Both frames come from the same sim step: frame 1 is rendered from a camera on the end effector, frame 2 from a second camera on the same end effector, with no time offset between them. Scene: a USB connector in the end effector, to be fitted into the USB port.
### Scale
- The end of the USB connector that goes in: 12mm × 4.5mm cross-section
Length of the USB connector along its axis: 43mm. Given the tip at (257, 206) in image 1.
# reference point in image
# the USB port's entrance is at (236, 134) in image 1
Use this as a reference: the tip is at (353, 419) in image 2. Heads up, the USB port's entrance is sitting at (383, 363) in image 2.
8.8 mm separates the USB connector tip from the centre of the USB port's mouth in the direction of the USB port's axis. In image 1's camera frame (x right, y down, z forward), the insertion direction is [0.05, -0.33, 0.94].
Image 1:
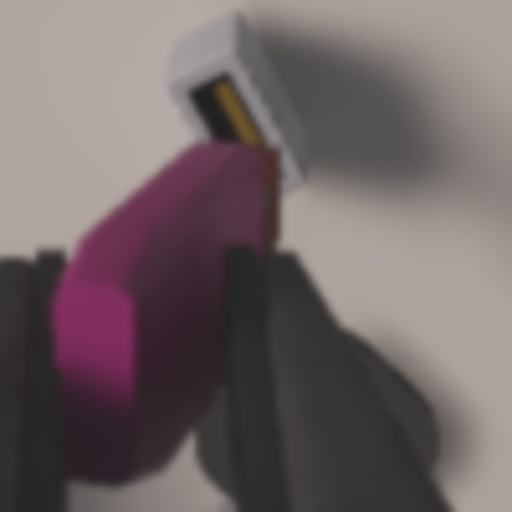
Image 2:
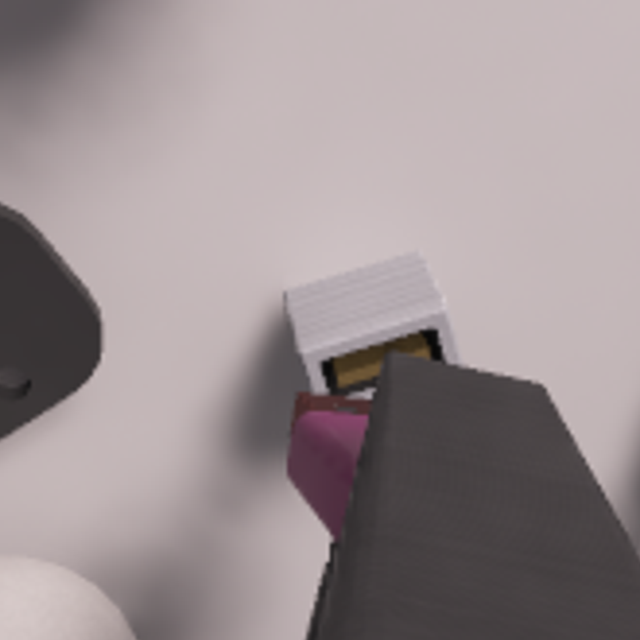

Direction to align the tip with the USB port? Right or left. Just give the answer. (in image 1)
left
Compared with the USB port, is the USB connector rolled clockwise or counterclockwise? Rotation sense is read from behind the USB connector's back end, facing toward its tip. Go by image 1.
clockwise
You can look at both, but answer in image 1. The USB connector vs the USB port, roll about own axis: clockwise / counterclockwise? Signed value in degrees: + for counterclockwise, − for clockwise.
-28
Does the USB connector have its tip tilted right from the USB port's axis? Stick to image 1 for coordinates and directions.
yes
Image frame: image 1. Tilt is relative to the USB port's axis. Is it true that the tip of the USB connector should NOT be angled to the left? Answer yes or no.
no
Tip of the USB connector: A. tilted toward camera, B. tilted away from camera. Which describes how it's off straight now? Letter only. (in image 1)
B
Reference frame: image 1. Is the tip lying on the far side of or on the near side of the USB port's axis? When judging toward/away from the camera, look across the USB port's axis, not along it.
far side
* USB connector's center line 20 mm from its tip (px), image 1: (194, 276)
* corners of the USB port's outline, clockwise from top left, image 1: (184, 91), (228, 69), (287, 177), (244, 198)
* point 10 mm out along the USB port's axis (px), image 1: (233, 170)
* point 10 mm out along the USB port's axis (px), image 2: (400, 411)
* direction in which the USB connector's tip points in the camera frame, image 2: [-0.33, -0.21, 0.92]
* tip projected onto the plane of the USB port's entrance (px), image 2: (340, 377)
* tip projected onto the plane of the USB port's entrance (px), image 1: (258, 173)
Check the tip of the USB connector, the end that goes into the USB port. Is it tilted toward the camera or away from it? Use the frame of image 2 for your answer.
Away from it
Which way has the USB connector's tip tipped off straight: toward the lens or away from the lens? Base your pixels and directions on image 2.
Away from the lens, by 10°.
